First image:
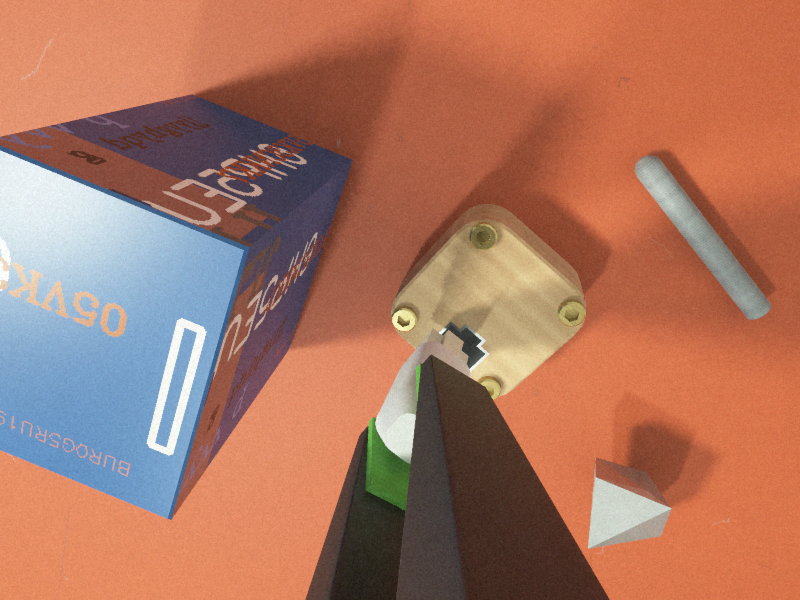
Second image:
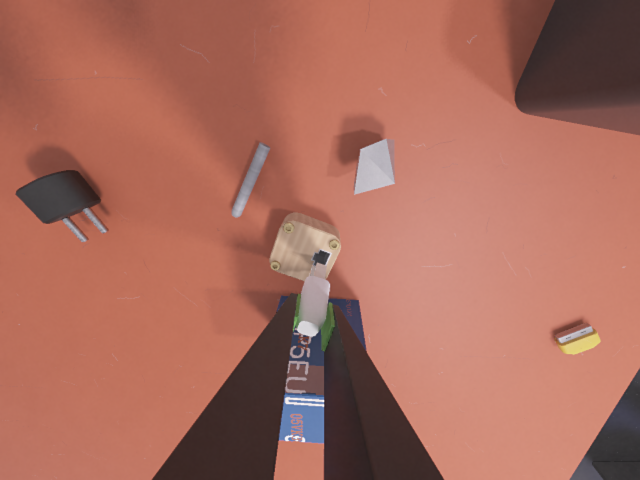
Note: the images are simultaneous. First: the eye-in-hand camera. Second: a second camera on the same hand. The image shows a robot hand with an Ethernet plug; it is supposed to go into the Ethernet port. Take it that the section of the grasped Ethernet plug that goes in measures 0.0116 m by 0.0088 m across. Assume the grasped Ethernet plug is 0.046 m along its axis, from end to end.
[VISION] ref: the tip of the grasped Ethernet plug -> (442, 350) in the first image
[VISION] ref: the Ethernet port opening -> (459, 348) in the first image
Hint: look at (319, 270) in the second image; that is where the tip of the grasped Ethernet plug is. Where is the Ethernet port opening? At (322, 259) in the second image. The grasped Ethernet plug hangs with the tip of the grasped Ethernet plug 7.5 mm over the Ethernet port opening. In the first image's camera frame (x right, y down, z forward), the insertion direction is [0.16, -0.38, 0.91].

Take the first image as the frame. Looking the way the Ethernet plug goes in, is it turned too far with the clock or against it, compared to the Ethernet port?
Against it
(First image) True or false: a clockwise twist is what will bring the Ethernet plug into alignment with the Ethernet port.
True
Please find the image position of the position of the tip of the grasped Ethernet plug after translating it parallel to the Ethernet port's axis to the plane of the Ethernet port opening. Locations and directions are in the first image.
(445, 338)
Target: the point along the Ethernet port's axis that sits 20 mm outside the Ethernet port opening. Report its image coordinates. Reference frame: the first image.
(452, 385)
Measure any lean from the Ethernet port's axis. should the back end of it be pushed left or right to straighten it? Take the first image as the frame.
right
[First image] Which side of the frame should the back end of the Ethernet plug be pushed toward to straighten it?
Right
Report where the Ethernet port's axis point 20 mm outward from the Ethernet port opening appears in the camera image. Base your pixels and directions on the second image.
(320, 276)
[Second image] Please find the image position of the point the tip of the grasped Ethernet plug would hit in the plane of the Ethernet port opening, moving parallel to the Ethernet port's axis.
(319, 264)
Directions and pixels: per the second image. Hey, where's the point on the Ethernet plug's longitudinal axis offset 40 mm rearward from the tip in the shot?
(309, 318)
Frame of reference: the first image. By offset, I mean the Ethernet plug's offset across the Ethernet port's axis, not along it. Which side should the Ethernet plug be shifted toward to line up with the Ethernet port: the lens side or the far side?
the far side
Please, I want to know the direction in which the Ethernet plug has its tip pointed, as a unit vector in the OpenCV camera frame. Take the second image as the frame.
[0.12, -0.48, 0.87]
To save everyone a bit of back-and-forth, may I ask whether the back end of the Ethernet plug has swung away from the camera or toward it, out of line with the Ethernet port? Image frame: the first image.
Toward
